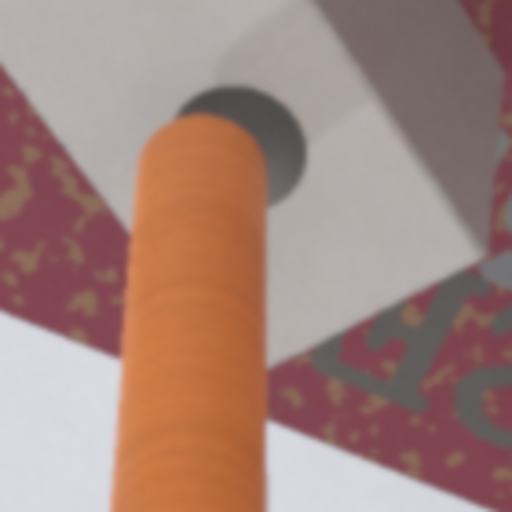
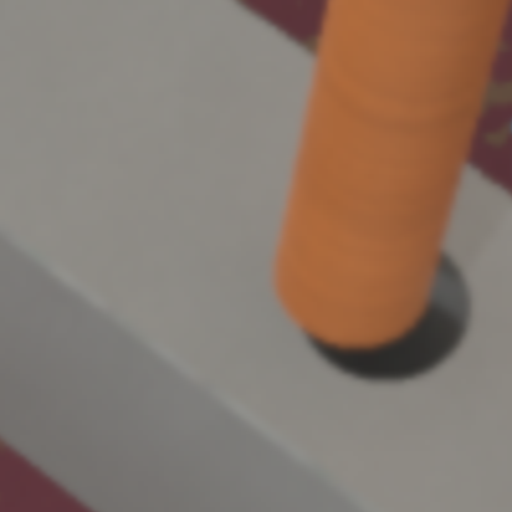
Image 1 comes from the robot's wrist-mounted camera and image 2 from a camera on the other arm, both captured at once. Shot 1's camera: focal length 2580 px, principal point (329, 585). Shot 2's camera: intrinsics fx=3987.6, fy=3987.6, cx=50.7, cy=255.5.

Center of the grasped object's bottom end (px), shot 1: (201, 174)
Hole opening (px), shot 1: (237, 150)
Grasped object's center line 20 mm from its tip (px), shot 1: (195, 332)
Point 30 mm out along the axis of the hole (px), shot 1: (171, 391)
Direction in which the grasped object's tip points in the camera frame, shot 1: [-0.02, -0.59, 0.80]
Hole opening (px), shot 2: (384, 305)
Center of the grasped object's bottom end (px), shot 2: (351, 278)
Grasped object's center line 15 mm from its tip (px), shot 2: (388, 126)
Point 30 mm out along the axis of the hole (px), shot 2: (395, 6)
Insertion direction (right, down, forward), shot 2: [0.06, 0.49, 0.87]
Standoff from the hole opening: 3.8 mm
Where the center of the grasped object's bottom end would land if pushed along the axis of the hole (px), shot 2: (350, 312)
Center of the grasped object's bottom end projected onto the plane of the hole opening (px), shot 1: (209, 147)
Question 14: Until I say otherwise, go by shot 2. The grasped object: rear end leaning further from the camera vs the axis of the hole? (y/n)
Yes
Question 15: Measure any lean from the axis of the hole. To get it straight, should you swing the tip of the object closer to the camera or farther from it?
farther
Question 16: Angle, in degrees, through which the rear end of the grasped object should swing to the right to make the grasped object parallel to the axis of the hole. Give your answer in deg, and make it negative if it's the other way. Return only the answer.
-6
